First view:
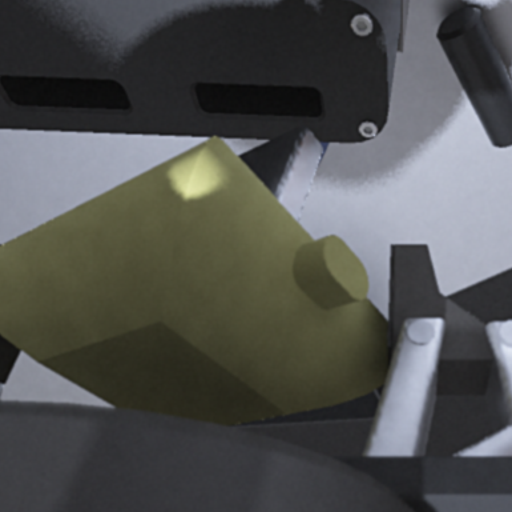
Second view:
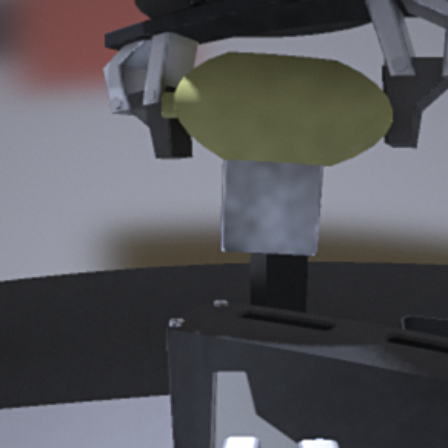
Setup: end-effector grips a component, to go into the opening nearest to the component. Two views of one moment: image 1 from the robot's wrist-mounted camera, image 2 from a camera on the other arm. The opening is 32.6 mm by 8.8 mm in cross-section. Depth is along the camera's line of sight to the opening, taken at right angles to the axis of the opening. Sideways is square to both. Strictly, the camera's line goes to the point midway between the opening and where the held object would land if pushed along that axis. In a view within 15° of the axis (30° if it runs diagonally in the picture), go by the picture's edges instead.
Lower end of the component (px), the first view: x=264, y=158
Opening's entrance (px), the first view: x=258, y=102
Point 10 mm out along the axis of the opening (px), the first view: x=249, y=126
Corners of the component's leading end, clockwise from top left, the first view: x=209, y=169, x=304, y=123, x=323, y=147, x=229, y=189
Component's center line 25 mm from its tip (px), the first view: x=231, y=233
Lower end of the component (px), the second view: x=268, y=251
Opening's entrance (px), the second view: x=285, y=319
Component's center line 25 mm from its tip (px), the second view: x=272, y=175
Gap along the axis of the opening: 22.6 mm
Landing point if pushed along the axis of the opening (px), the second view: x=266, y=317
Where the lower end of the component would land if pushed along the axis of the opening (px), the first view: x=283, y=102
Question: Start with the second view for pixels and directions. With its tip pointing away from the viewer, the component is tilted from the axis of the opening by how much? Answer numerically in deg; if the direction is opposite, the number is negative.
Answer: +2.3
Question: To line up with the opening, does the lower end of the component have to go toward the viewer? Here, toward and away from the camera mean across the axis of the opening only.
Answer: Yes
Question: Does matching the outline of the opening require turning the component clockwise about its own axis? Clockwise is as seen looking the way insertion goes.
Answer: Yes
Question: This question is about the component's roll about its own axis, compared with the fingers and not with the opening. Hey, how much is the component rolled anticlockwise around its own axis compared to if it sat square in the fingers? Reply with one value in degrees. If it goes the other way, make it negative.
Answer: +30.0
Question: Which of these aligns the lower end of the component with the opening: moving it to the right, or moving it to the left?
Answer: Right
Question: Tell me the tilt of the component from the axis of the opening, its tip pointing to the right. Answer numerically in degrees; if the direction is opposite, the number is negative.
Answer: -2.6
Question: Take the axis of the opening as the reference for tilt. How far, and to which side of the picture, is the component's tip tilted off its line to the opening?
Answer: 2.6° to the left
